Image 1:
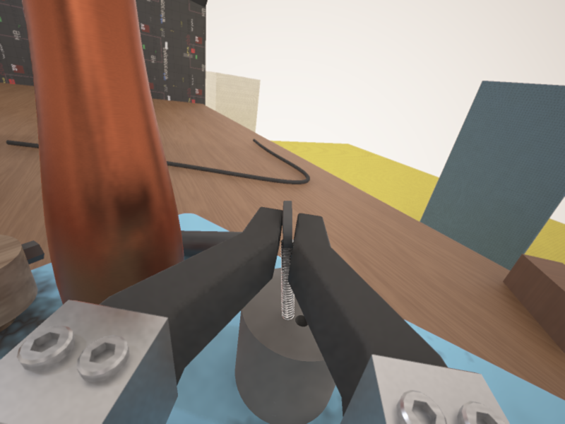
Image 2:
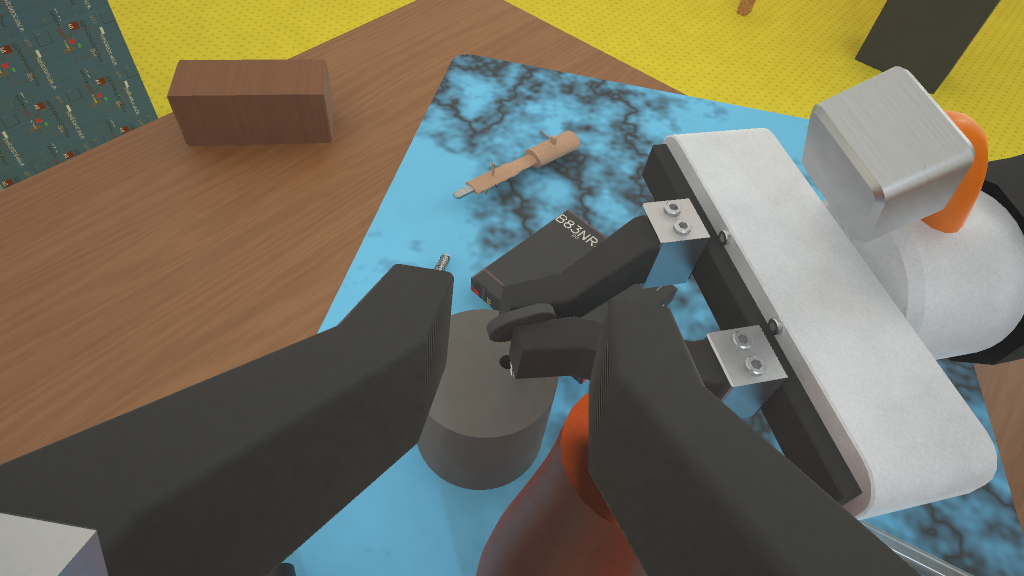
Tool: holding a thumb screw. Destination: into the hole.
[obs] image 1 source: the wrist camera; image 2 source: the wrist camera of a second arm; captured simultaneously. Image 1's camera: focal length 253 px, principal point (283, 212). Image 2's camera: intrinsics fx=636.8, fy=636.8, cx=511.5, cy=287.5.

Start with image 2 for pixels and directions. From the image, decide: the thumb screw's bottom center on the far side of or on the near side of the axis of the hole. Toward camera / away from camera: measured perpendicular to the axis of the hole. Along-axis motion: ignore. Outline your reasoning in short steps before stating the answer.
Image 2: bottom at (517, 371), hole at (507, 361)
Image 1: bottom at (287, 315), hole at (302, 320)
Let g be the gap along the axis, d the offset away from image 2's camera, and s the offset to the right in image 2
s ≈ 3.8 mm
In image 2 it looks -2.8 mm out along the axis: 0.53 g + 0.85 d - 0.01 s = -2.8
In image 1 it looks 0.1 mm out along the axis: 0.67 g - 0.15 d - 0.73 s = 0.1
Solving: g = 3.1 mm, d = -5.2 mm
So: near side
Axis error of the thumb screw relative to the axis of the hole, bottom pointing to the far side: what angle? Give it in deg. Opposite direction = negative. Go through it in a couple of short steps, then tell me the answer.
Bottom at (517, 371)
30 mm back along its center line: (520, 336)
If it were straight, that would be at (525, 320)
The difference has a component of 15.8 px to the near side
At about 2.76 px/mm, that's 15.8 / 2.76 = 5.7 mm
Its upper end leans asin(5.7 / 30) = 11° that way, so its bottom points to the far side
So: 11
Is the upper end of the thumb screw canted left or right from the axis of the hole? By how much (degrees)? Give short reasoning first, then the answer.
Bottom at (517, 371)
30 mm back along its center line: (520, 336)
If it were straight, that would be at (525, 320)
The difference has a component of 3.2 px left
At about 3.36 px/mm, that's 3.2 / 3.36 = 1.0 mm
Its upper end leans asin(1.0 / 30) = 2° that way, so its bottom points right
So: 2° left
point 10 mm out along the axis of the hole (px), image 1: (306, 303)
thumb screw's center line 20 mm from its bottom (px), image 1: (287, 272)
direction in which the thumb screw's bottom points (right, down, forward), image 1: [0.01, 0.94, 0.34]
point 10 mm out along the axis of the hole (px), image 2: (509, 346)
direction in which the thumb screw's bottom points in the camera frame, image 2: [-0.02, 0.46, 0.89]
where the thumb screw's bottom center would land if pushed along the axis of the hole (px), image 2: (516, 376)
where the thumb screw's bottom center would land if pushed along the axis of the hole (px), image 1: (286, 321)
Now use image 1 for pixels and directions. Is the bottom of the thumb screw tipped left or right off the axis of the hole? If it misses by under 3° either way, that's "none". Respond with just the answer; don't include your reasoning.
right
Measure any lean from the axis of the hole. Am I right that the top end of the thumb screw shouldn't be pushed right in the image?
No
